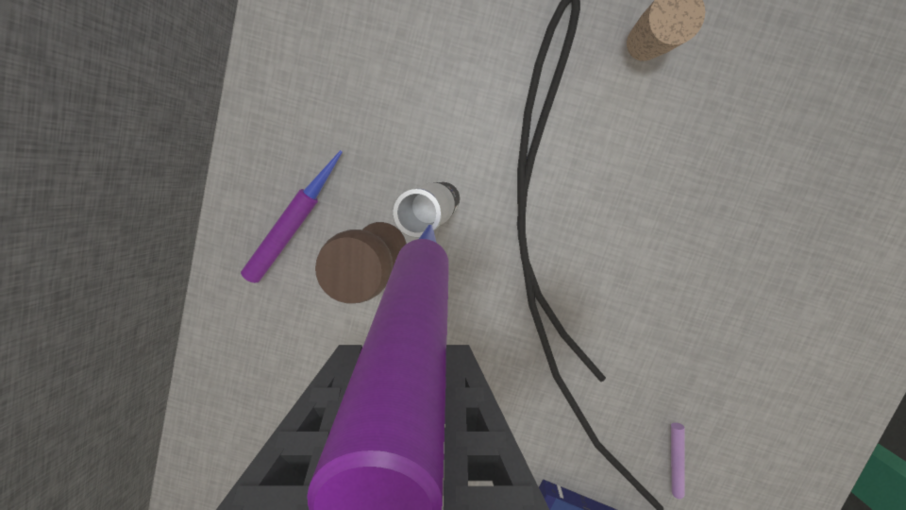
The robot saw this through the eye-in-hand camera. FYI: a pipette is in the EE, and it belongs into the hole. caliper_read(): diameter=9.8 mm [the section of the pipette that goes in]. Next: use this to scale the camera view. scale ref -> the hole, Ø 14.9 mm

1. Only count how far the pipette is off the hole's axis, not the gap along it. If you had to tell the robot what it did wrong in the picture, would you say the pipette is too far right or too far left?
I'd say it's too far right.

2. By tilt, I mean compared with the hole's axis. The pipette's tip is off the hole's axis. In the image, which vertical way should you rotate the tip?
Down

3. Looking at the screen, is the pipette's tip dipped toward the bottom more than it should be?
No

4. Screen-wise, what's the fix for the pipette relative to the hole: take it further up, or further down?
Take it further up on the screen.

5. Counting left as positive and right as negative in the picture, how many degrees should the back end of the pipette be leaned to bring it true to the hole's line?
3°

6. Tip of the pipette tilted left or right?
Left
